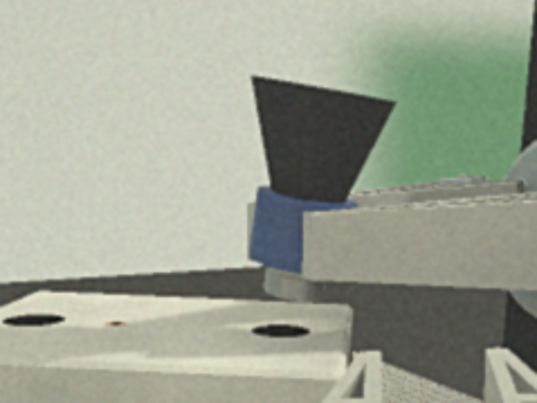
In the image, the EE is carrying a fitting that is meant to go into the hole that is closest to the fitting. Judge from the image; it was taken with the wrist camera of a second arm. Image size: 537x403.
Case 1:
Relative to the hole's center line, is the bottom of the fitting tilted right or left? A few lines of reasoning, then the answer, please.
Bottom at (293, 293)
50 mm back along its center line: (319, 120)
If it were straight, that would be at (296, 118)
The difference has a component of 22.6 px right
At about 3.58 px/mm, that's 22.6 / 3.58 = 6.3 mm
Its tail end leans asin(6.3 / 50) = 7° that way, so its bottom points left
Answer: left

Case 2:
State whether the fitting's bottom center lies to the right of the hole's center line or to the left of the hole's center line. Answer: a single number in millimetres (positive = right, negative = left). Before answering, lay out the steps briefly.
Bottom at (293, 293), hole at (281, 330)
Gap along the axis ≈ 13.3 mm
Pushed straight in, it lands at (293, 336)
Its miss has a component of 12.0 px right
Scale that way ≈ 3.26 px/mm
Offset = 12.0 / 3.26 = 3.7 mm
Answer: 3.7

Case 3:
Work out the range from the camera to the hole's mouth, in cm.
24.0 cm
